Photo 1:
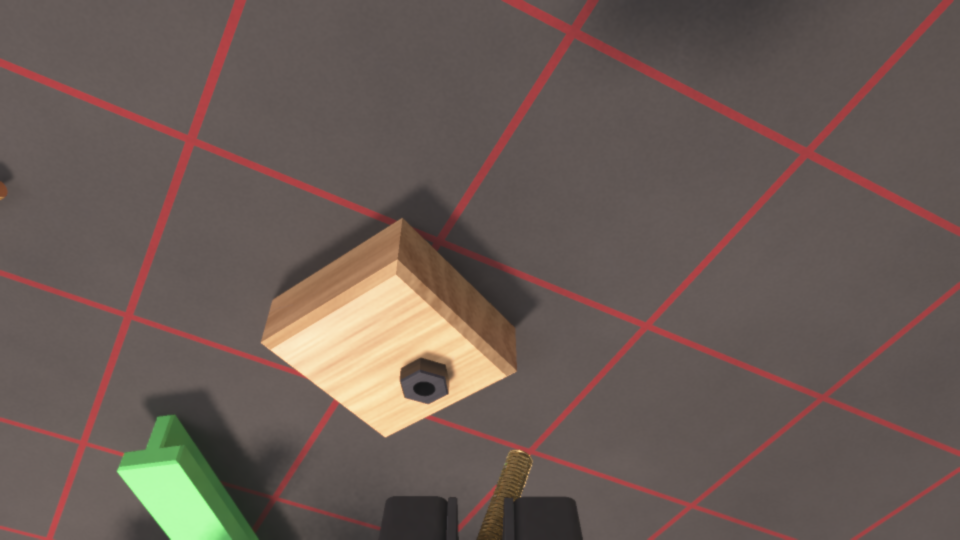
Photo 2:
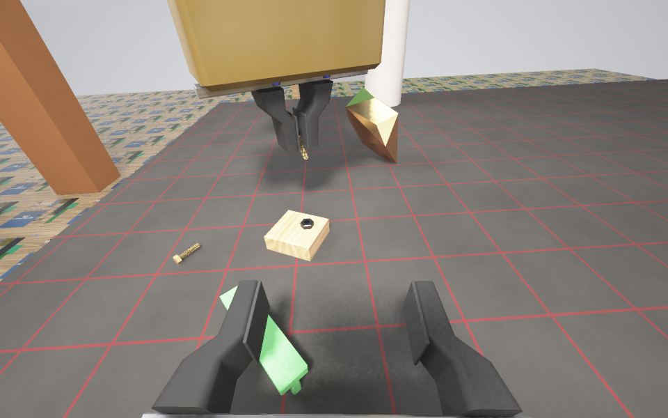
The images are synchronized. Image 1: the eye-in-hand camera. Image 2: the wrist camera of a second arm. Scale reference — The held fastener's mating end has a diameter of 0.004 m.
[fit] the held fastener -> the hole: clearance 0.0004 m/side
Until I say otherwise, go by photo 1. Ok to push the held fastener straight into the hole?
No. Tilt the held fastener's tail end 19° right and 3° toward the camera, pivoting on its tip. Move the held fastener 17.2 mm left and 29.8 mm away from the camera. Then push it straight in.
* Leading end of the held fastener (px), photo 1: [520, 457]
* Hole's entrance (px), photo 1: [424, 388]
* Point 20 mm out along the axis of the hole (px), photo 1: [418, 468]
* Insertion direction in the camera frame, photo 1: [0.01, -0.65, 0.76]
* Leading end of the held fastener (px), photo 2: [306, 158]
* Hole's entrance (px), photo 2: [306, 221]
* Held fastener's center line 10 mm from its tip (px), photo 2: [301, 148]
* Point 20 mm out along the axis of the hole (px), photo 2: [304, 201]
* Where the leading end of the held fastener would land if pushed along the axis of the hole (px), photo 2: [310, 198]
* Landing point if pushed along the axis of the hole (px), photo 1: [513, 284]
